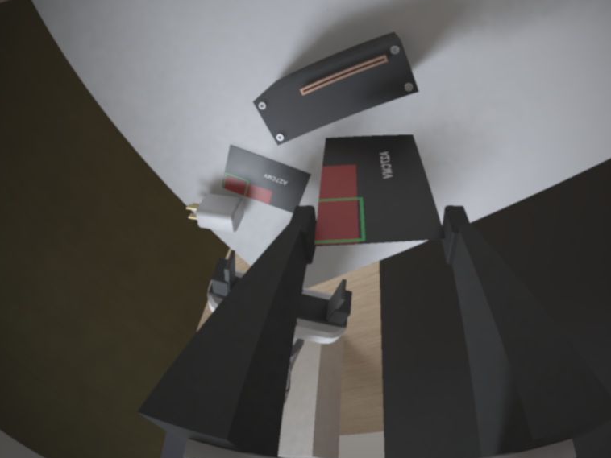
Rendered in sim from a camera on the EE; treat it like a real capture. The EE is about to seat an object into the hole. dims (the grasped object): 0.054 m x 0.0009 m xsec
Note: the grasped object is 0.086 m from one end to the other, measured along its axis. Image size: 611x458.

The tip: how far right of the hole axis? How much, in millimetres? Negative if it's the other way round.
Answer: 22.2

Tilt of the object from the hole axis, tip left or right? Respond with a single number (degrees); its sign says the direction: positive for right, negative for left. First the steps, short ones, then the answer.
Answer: Tip at (369,135)
50 mm back along its center line: (374,186)
If it were straight, that would be at (368,178)
The difference has a component of 7.8 px right
At about 2.06 px/mm, that's 7.8 / 2.06 = 3.8 mm
Its tail end leans asin(3.8 / 50) = 4° that way, so its tip points left
So: -4

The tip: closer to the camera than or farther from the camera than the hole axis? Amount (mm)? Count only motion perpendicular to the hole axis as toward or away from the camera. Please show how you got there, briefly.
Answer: Tip at (369,135), hole at (342,74)
Gap along the axis ≈ 14.6 mm
Pushed straight in, it lands at (369,127)
Its miss has a component of 48.1 px farther from the camera
Scale that way ≈ 1.48 px/mm
Offset = 48.1 / 1.48 = 32.5 mm
So: 32.5 mm farther

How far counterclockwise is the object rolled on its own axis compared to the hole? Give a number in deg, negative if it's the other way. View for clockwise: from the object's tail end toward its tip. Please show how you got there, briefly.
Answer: Across its tip, its midline runs from (327,138) to (410,134)
Matched to the hole, that would run from (331,150) to (408,122)
So it's rolled about 21° clockwise
So: -21

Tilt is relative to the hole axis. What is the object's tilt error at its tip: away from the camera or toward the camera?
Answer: The tip is off by 5° toward the camera.

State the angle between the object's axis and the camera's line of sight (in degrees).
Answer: 30
